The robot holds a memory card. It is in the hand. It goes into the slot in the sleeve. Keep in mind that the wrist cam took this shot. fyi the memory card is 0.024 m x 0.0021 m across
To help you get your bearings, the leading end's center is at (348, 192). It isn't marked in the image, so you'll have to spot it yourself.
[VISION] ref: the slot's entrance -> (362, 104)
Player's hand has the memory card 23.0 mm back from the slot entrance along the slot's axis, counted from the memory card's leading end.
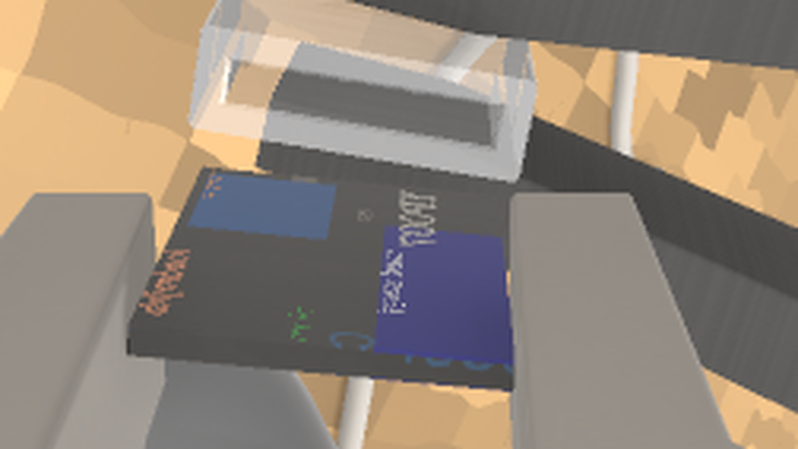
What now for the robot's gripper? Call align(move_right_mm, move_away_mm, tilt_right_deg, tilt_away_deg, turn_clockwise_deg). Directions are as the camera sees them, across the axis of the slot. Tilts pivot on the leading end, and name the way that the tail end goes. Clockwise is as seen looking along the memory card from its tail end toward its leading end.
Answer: align(0.0, 0.2, 0, 3, 4)
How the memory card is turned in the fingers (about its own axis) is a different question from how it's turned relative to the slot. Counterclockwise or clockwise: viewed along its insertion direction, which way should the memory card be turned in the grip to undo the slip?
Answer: It should be turned counterclockwise in the grip.
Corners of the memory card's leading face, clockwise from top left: (202, 165), (496, 195), (493, 219), (200, 190)
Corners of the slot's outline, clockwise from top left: (230, 60), (500, 106), (492, 148), (224, 102)
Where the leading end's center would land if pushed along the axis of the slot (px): (363, 102)
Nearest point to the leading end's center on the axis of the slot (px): (348, 195)
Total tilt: 3°
